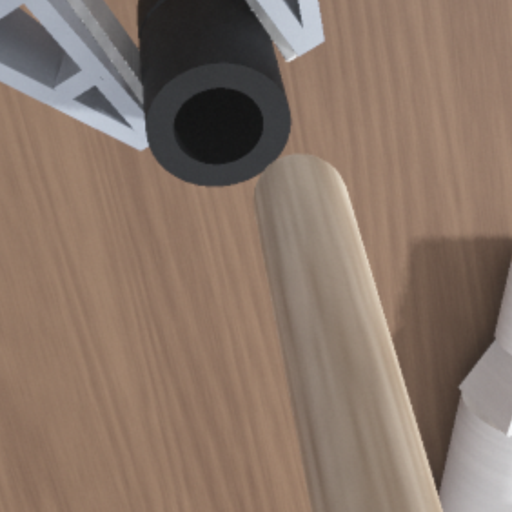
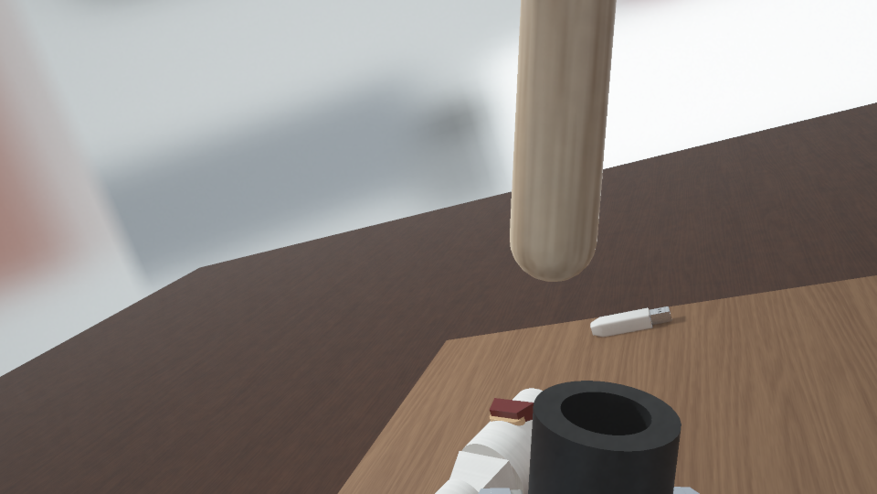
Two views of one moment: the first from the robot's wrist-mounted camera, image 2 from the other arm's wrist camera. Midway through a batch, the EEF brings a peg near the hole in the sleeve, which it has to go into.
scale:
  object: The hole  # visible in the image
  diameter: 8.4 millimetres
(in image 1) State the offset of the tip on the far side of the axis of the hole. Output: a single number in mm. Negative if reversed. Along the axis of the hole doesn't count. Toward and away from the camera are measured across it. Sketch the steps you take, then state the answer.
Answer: Image 1: tip at (293, 174), hole at (218, 126)
Image 2: tip at (550, 279), hole at (605, 412)
Let g be the gap along the axis, d the offset away from image 1's camera, and s the offset to the right in image 1
s ≈ 5.6 mm
In image 1 it looks 4.9 mm out along the axis: 0.54 g + 0.84 d - 0.04 s = 4.9
In image 2 it looks 10.7 mm out along the axis: 0.89 g + 0.45 d + 0.03 s = 10.7
Solving: g = 13.0 mm, d = -2.2 mm
Final answer: -2.2
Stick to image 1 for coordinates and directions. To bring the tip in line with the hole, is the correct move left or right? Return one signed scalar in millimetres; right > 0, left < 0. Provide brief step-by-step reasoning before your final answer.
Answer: Tip at (293, 174), hole at (218, 126)
Gap along the axis ≈ 13.0 mm
Pushed straight in, it lands at (274, 93)
Its miss has a component of 61.3 px right
Scale that way ≈ 10.94 px/mm
Offset = 61.3 / 10.94 = 5.6 mm
Final answer: -5.6
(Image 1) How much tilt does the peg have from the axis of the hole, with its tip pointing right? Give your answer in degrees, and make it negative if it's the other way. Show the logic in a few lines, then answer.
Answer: Tip at (293, 174)
30 mm back along its center line: (359, 443)
If it were straight, that would be at (359, 443)
The difference has a component of 0.0 px right
At about 15.92 px/mm, that's 0.0 / 15.92 = 0.0 mm
Its rear end leans asin(0.0 / 30) = 0° that way
Final answer: 0
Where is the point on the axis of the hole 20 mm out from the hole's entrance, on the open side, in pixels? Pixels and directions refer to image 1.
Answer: (240, 261)
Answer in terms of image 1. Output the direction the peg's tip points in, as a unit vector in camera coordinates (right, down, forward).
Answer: [-0.03, -0.53, 0.85]
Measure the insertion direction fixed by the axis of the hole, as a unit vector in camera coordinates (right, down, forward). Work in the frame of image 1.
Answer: [-0.03, -0.53, 0.85]
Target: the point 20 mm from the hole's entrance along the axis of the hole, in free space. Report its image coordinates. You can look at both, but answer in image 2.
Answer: (624, 202)
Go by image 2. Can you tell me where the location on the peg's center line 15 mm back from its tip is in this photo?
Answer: (561, 107)
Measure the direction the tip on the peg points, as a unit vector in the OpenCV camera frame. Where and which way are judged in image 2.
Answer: [-0.02, 0.97, 0.24]
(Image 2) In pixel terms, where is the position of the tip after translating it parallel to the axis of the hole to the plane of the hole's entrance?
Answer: (541, 412)
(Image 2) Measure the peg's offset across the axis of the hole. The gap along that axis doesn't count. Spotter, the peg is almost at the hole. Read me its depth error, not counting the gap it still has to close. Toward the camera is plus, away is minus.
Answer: +1.6 mm
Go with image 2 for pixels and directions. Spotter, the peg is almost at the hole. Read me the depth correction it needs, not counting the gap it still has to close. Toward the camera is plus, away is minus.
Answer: -1.6 mm
